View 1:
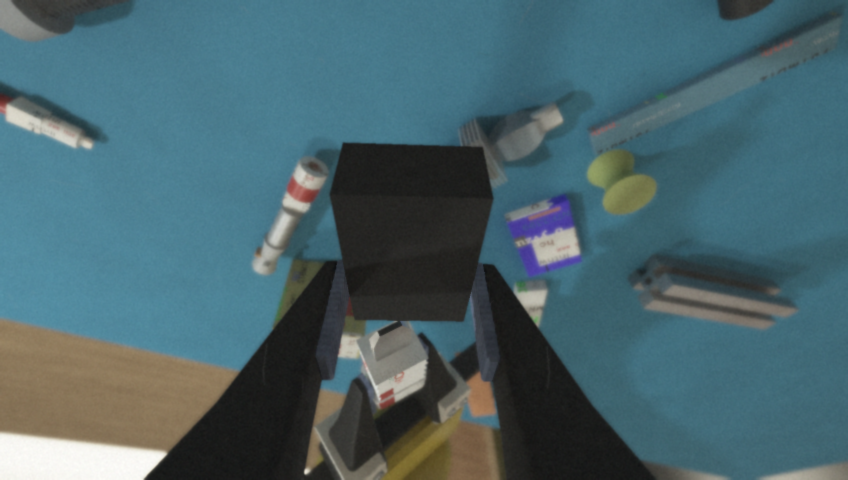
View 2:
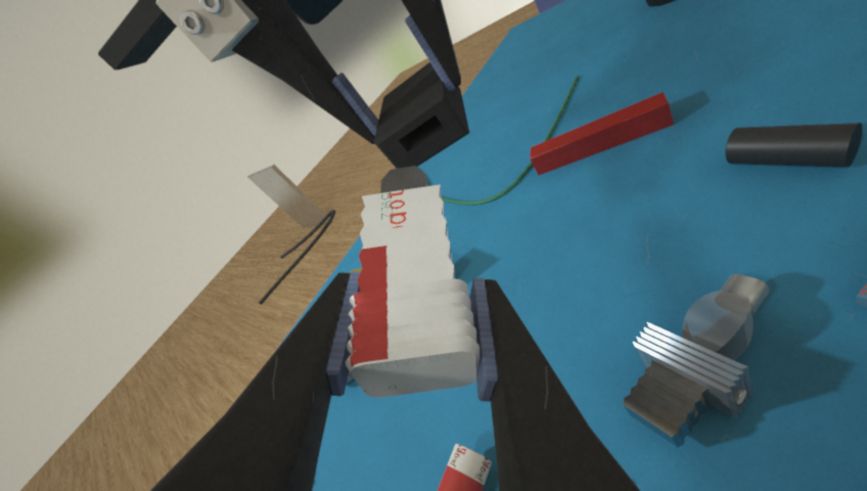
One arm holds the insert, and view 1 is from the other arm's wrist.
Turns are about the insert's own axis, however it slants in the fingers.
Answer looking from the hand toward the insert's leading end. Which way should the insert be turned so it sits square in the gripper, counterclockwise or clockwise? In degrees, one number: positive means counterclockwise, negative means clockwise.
-10

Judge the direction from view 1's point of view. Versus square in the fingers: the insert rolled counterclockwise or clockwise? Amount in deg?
10° clockwise

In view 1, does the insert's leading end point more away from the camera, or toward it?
Toward

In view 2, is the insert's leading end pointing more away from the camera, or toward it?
Away

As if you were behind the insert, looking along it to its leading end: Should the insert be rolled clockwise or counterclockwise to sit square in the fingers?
Clockwise

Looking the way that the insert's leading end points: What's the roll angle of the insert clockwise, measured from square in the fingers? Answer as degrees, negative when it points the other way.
-10
